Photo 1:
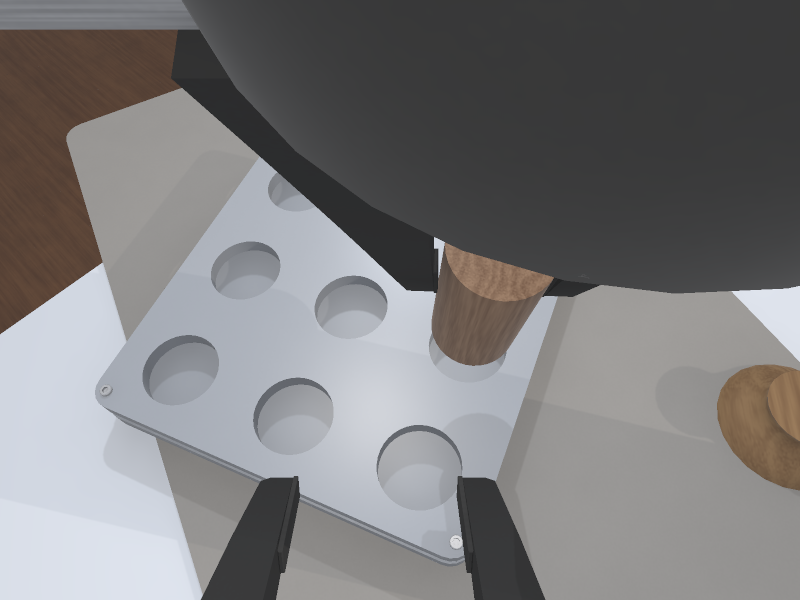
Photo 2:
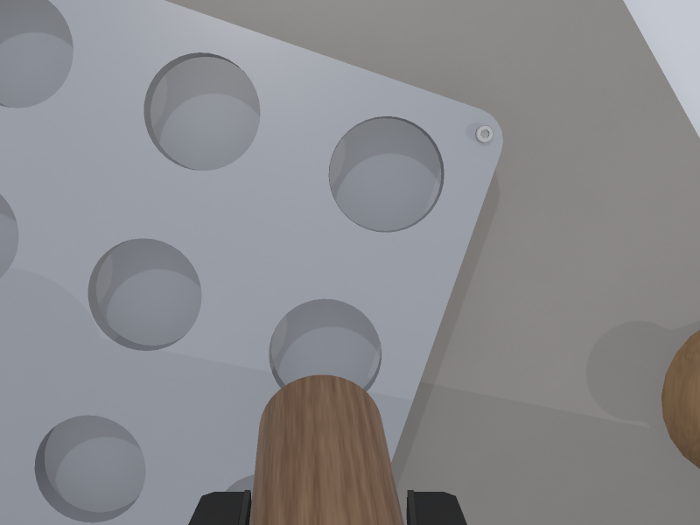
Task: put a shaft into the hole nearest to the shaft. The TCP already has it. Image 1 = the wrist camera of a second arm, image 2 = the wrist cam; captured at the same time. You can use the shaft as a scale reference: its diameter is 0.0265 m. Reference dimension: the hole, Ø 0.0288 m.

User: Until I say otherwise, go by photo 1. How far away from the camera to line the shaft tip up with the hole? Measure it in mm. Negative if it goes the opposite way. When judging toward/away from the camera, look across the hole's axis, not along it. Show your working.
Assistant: Photo 1: tip at (472, 325), hole at (467, 346)
Photo 2: tip at (321, 431), hole at (325, 354)
Let g be the gap along the axis, d the offset away from photo 1's camera, and s the offset to the right in photo 1
s ≈ 1.0 mm
In photo 1 it looks 7.0 mm out along the axis: 0.45 g + 0.89 d = 7.0
In photo 2 it looks 16.3 mm out along the axis: 0.22 g - 0.97 d - 0.05 s = 16.3
Solving: g = 33.8 mm, d = -9.2 mm
So: +9.2
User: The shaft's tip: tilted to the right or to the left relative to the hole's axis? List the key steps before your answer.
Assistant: Tip at (472, 325)
30 mm back along its center line: (486, 290)
If it were straight, that would be at (479, 272)
The difference has a component of 8.8 px to the right
At about 3.71 px/mm, that's 8.8 / 3.71 = 2.4 mm
Its tail end leans asin(2.4 / 30) = 5° that way, so its tip points to the left
So: left
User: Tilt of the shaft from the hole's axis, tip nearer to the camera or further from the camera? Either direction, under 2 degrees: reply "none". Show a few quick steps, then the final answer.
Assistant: If it were straight, the shaft would be seen about 29° from end-on
It's seen about 19° from end-on
Its tail end leans 29 - 19 = 10° nearer to the camera, so its tip points further from the camera
So: further
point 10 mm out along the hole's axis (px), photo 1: (468, 334)
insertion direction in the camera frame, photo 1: [0.05, 0.51, 0.86]
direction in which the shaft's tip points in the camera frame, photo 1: [0.00, 0.35, 0.94]
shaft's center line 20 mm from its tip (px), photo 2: (323, 483)
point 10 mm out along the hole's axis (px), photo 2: (323, 363)
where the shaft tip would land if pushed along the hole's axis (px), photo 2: (325, 389)
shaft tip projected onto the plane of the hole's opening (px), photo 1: (467, 369)
